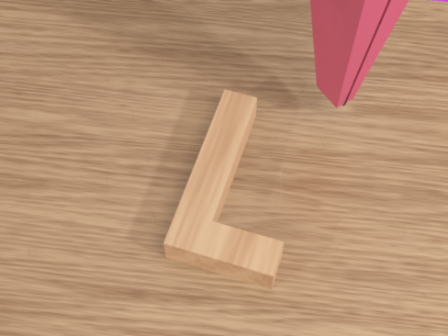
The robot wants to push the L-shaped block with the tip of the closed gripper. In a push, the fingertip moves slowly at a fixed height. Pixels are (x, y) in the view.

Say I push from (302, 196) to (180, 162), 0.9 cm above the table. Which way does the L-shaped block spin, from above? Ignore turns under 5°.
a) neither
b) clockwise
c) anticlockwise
c
